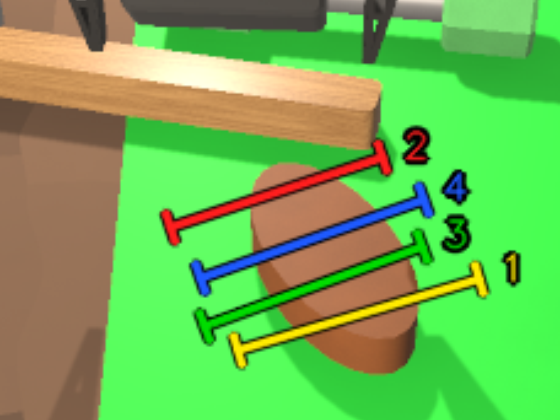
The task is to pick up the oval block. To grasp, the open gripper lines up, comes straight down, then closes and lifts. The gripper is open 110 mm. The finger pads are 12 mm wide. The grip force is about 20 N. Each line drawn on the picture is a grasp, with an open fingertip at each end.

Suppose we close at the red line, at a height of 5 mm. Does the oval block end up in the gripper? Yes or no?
No
